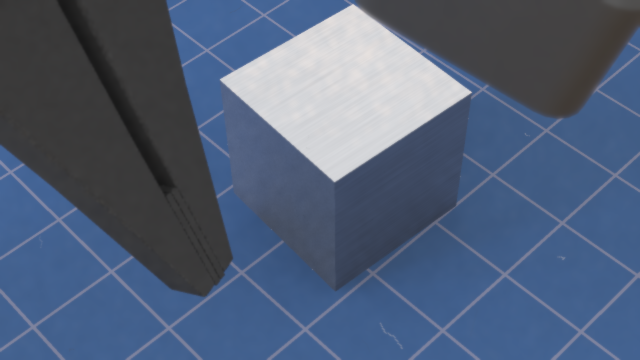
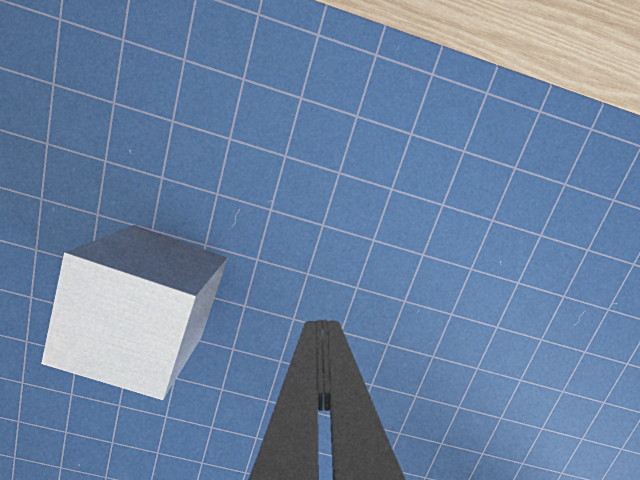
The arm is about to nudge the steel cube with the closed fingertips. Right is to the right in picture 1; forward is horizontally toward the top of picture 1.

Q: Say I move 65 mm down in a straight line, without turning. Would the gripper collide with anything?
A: No
